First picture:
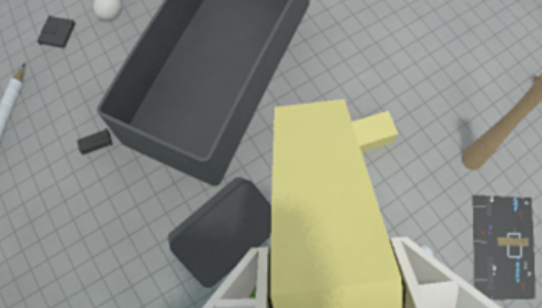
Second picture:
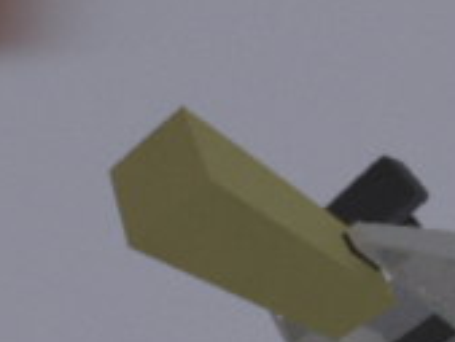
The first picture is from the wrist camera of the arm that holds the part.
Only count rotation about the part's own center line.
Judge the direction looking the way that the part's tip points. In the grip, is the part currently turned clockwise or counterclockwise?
Counterclockwise
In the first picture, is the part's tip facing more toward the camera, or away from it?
Away
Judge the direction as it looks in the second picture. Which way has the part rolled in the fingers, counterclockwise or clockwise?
Clockwise
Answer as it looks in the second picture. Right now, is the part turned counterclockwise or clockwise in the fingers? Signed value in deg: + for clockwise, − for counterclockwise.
4
